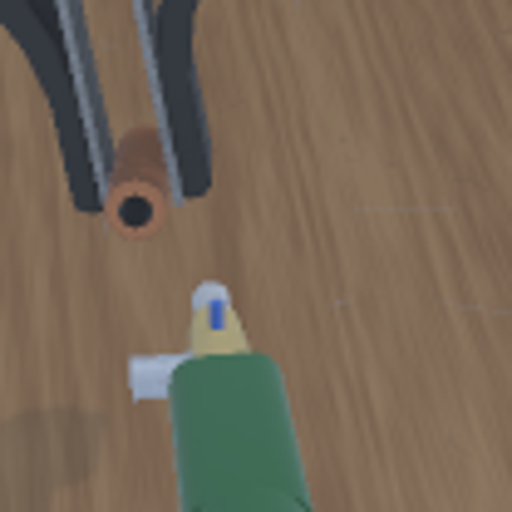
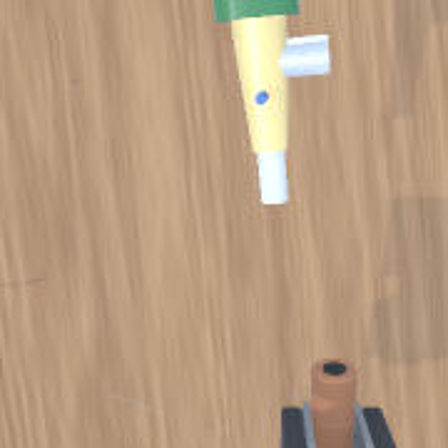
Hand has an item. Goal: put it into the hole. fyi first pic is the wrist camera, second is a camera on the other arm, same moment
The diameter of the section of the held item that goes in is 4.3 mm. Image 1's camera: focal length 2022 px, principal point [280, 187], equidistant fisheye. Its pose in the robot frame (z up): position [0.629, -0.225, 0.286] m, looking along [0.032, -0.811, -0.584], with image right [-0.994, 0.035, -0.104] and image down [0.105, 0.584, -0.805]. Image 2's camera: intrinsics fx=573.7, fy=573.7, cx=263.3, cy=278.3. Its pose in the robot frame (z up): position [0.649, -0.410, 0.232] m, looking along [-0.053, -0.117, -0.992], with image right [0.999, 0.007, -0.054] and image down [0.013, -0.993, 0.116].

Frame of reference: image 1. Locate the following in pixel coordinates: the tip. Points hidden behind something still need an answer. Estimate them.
[210, 298]

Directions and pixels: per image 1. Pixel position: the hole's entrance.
[135, 211]

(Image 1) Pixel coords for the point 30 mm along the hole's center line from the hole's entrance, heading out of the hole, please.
[119, 301]

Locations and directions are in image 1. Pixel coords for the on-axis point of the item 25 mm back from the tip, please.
[225, 387]

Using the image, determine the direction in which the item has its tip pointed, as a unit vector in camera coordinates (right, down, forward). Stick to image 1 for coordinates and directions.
[-0.09, -0.32, 0.94]

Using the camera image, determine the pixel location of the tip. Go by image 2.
[275, 200]

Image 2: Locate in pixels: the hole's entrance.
[334, 368]

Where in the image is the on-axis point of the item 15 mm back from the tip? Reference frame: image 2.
[266, 104]

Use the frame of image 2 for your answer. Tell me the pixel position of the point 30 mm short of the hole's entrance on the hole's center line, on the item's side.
[341, 206]

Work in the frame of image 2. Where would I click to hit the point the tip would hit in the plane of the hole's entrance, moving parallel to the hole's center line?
[275, 366]

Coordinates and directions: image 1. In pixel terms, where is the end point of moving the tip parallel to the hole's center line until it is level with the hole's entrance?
[216, 206]

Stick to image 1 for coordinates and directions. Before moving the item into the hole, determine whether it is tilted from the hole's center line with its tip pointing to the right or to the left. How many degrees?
5° left

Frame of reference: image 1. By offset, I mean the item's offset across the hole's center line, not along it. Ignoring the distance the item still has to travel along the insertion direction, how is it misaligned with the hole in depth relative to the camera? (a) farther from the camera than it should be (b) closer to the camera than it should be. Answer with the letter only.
b

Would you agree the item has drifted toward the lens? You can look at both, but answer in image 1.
Yes
